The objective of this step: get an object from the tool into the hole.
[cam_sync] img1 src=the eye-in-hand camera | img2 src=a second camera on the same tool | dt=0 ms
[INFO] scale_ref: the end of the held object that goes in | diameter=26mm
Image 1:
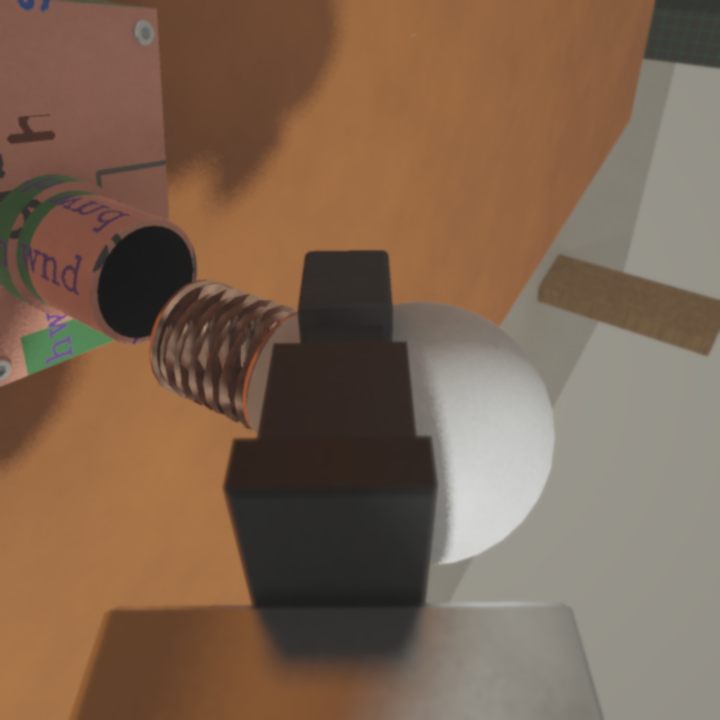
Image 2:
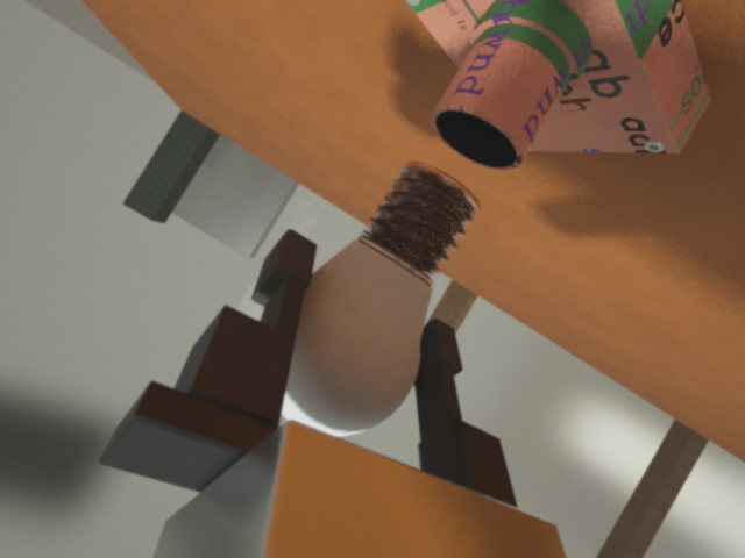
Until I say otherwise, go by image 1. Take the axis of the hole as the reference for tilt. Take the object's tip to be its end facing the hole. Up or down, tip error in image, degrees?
Down 2.2°
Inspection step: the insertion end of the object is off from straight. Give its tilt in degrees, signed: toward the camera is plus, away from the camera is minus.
2.0°
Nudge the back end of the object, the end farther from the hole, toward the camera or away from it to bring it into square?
Toward the camera
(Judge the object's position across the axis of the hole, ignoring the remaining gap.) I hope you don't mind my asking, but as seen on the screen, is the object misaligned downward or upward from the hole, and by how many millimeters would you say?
Downward, 6 mm
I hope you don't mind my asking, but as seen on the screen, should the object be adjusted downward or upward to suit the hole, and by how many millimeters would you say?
Upward, 6 mm
